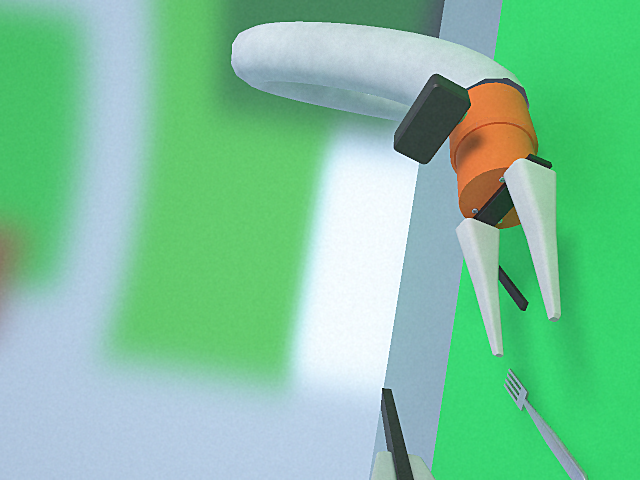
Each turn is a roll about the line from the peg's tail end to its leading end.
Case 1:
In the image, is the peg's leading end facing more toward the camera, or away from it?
Away
